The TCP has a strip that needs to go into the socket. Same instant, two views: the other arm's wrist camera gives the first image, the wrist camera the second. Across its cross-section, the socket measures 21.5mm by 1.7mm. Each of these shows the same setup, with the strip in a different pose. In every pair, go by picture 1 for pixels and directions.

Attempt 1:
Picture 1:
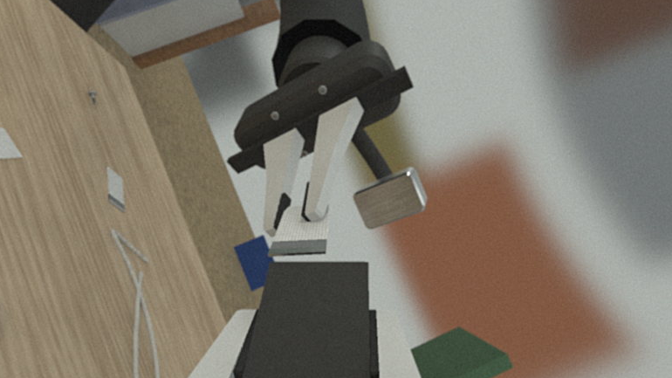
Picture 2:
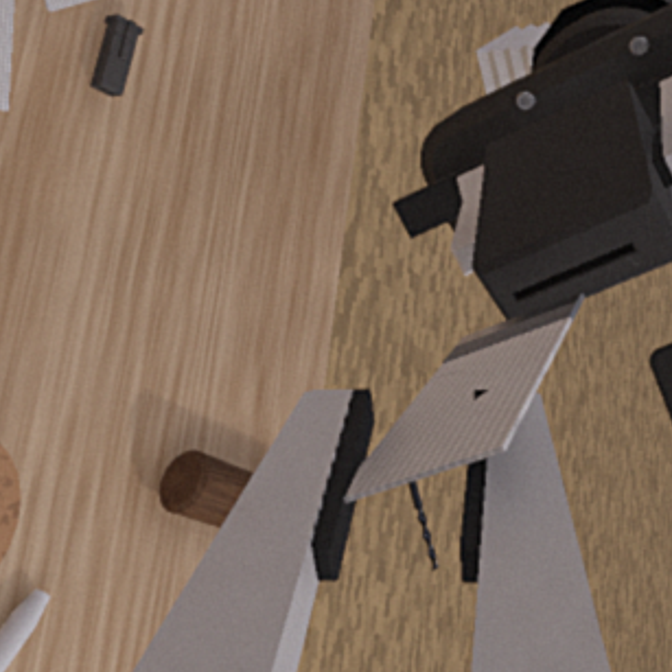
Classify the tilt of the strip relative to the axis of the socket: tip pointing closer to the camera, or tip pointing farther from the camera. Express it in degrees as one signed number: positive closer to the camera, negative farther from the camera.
21
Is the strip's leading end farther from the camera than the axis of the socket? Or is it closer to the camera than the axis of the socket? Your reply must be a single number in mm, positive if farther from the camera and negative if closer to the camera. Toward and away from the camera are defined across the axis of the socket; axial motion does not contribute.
3.2
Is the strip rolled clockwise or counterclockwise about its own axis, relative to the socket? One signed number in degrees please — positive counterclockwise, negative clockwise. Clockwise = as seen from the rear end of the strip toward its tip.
-1
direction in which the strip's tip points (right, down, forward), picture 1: [0.04, 0.41, -0.91]

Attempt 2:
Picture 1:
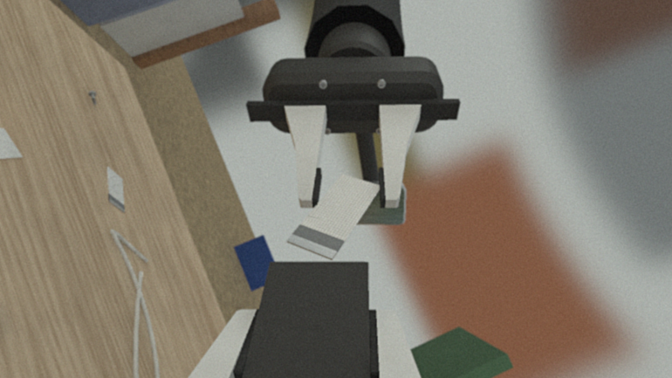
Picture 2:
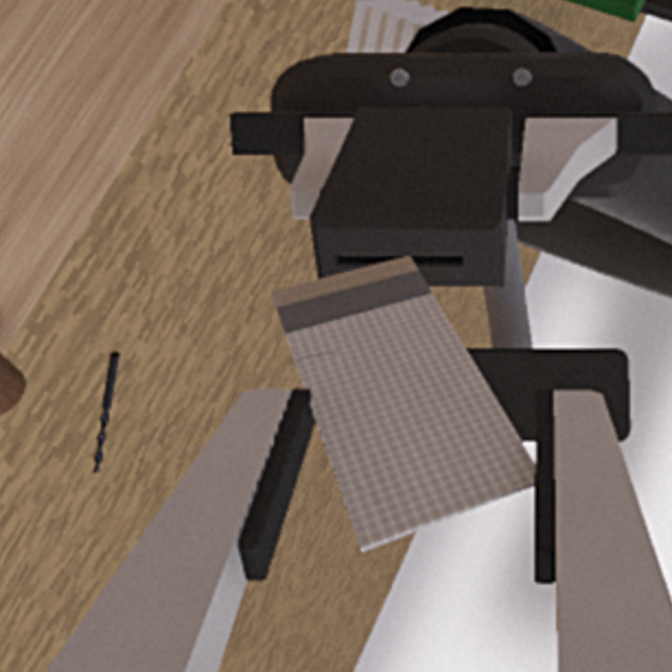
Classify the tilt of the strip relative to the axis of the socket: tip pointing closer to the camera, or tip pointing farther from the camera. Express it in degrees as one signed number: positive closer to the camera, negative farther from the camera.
-7
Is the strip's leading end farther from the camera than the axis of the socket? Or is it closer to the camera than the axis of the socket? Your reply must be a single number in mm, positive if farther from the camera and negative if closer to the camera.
8.9
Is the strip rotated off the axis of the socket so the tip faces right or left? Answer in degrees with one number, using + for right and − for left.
-25
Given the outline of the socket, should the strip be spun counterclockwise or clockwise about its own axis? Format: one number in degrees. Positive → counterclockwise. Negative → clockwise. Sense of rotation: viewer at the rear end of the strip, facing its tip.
0
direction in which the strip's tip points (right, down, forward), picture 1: [-0.45, 0.65, -0.61]

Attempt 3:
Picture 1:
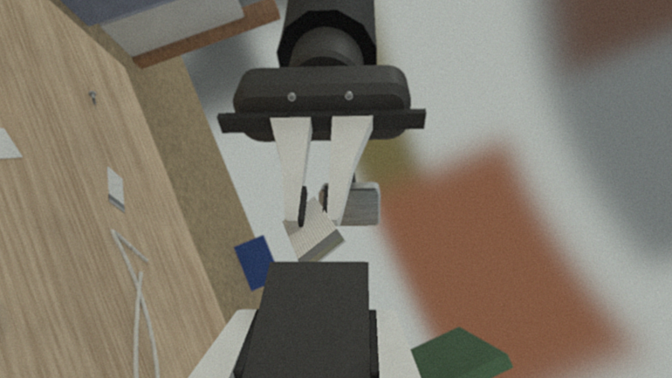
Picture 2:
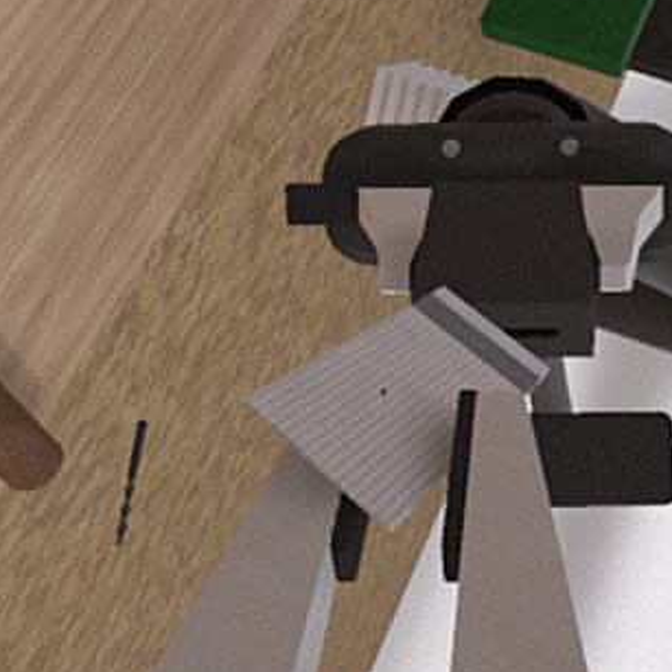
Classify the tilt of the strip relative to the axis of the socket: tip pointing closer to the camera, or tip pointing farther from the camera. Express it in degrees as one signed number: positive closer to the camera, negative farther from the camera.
20
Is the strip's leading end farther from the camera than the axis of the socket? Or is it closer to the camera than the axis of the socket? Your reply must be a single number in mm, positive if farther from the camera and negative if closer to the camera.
11.6
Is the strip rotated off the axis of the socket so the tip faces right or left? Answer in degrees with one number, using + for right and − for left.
19
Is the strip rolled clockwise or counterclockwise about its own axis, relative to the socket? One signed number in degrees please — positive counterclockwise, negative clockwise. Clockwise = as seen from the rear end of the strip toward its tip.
-29
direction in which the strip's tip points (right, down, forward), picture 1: [0.35, 0.43, -0.83]

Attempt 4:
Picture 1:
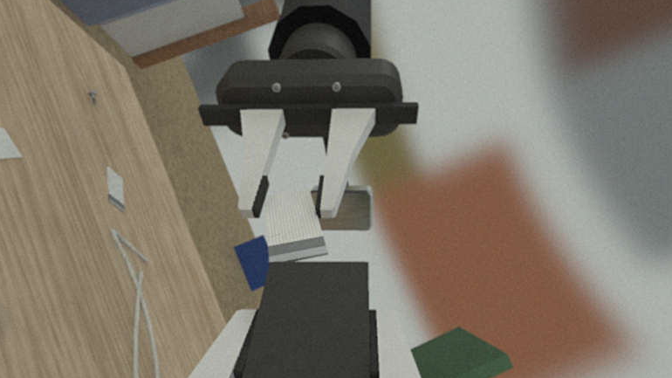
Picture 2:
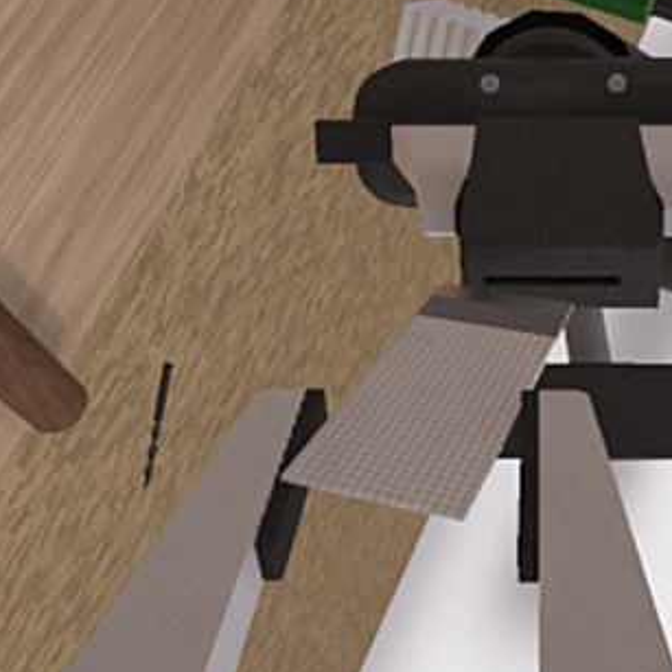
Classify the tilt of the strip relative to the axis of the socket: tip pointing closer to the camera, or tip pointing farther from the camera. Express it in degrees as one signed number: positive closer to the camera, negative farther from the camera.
11
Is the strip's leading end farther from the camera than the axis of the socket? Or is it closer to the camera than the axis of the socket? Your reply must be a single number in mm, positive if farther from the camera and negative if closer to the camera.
2.9
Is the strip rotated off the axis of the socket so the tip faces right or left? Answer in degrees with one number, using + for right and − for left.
14
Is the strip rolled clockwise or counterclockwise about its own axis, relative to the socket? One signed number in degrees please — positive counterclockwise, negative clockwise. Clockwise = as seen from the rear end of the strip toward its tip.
0
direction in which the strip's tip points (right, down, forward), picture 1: [0.25, 0.57, -0.79]

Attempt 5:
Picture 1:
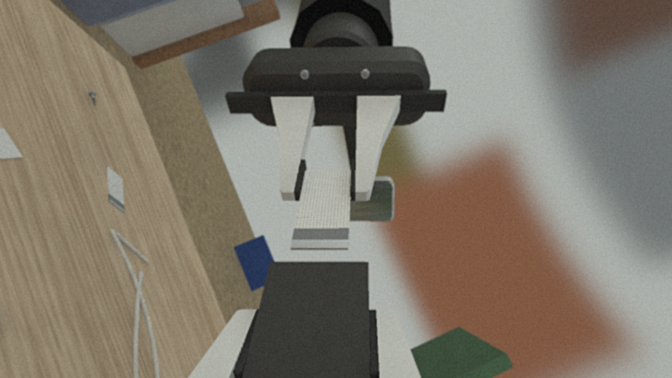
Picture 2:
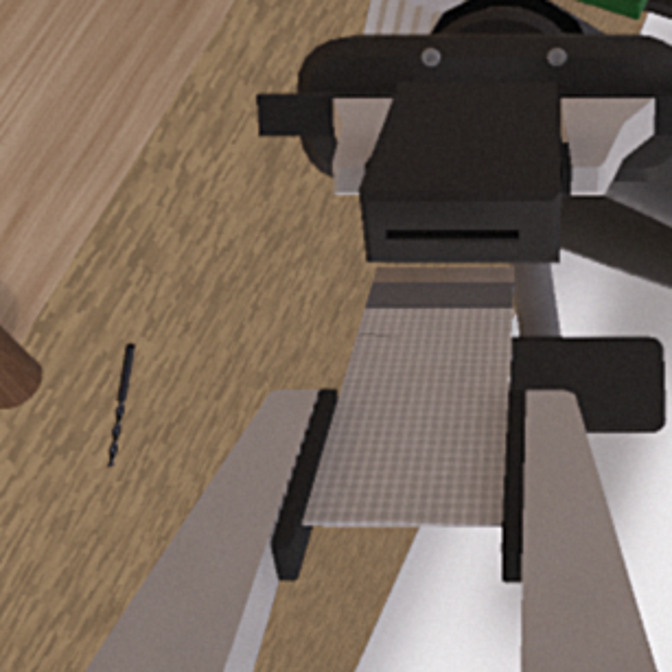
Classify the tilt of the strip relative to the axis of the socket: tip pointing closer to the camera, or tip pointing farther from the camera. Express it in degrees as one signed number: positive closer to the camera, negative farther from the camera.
0
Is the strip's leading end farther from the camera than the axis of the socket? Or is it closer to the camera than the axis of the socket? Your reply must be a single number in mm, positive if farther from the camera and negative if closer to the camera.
0.0
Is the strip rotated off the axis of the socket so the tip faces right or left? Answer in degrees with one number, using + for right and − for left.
0
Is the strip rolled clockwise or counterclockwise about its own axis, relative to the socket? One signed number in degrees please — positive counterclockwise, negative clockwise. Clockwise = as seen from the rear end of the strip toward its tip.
0
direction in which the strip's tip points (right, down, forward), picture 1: [-0.01, 0.70, -0.71]
